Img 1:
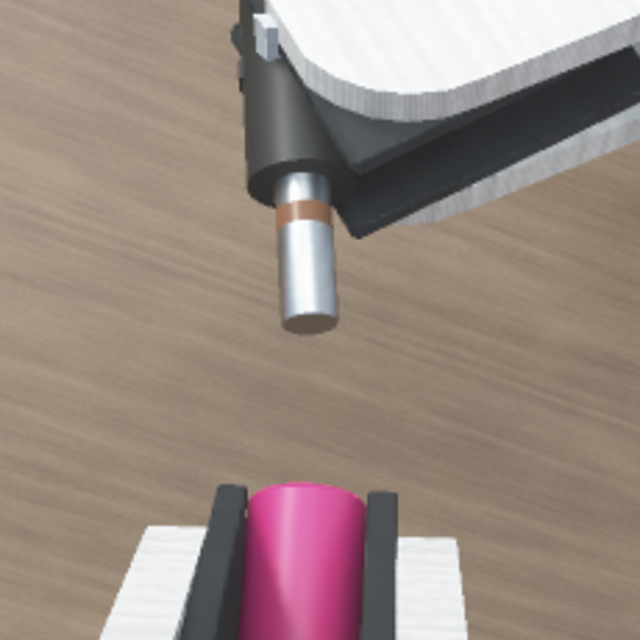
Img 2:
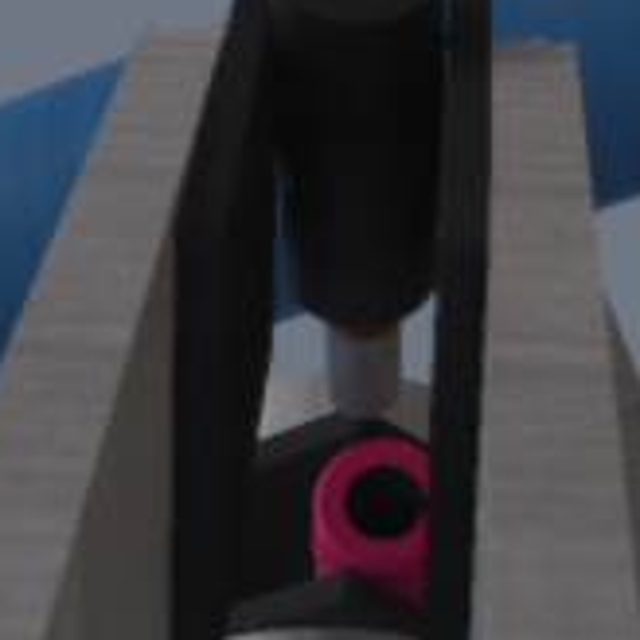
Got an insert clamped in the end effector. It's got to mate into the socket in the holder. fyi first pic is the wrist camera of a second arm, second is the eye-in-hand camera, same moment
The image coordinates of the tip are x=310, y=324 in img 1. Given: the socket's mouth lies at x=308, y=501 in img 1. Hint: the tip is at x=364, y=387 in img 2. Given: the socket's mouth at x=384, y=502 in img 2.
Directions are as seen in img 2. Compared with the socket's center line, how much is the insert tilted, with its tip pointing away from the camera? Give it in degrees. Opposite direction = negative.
-6
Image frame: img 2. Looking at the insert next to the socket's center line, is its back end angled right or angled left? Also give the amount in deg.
0°
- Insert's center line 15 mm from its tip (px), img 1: x=299, y=143
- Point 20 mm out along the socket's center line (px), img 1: x=323, y=247
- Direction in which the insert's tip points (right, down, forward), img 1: [0.07, 0.91, -0.41]
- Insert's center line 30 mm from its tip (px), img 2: x=359, y=29
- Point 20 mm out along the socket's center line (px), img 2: x=386, y=337
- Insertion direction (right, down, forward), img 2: [-0.03, 0.66, 0.75]
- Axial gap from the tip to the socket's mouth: 13.1 mm
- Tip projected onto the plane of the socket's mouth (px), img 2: x=364, y=491
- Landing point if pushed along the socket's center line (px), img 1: x=299, y=495
